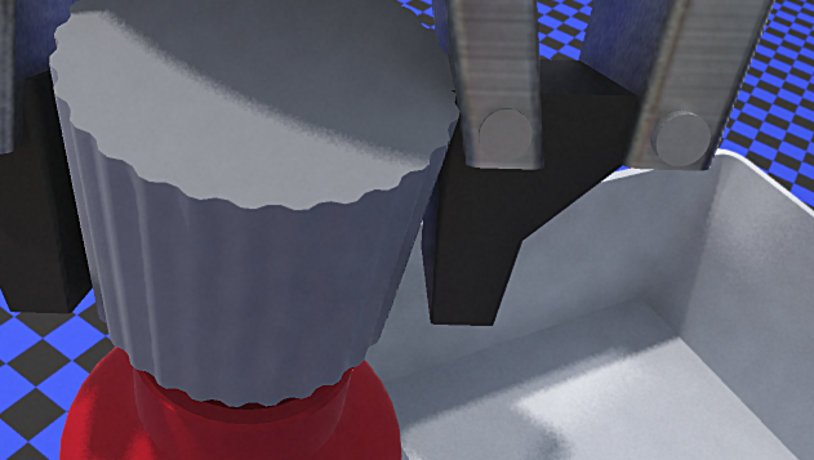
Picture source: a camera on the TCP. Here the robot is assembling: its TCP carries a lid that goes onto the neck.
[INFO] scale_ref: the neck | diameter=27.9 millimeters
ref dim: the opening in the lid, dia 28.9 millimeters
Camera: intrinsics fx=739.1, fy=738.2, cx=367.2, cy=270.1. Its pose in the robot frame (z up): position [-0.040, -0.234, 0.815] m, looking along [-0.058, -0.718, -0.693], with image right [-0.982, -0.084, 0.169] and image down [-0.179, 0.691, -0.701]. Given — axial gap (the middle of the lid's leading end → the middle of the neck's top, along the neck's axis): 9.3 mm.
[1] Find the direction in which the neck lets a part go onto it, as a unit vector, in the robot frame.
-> [0.00, 0.00, -1.00]

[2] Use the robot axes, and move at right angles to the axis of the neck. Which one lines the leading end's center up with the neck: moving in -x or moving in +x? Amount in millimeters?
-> -x, 0.6 mm

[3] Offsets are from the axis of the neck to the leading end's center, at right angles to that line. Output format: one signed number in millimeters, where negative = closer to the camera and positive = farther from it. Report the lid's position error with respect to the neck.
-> 1.0

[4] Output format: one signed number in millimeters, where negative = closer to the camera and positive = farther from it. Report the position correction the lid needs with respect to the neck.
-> -1.0

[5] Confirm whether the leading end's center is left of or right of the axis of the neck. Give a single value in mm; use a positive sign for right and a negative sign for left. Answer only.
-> -0.5

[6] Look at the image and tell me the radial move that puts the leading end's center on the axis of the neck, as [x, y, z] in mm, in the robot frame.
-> [-0.6, 0.9, 0.0]

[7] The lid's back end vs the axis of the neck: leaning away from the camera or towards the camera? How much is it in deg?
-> towards, 7°

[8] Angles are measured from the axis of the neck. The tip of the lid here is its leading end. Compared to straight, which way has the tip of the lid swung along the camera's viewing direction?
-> Away from the camera
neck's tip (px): (247, 332)
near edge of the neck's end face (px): (239, 423)
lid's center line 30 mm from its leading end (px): (265, 66)
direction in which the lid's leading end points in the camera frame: [-0.17, 0.60, 0.78]
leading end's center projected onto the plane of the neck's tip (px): (244, 326)
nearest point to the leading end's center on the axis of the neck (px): (251, 281)
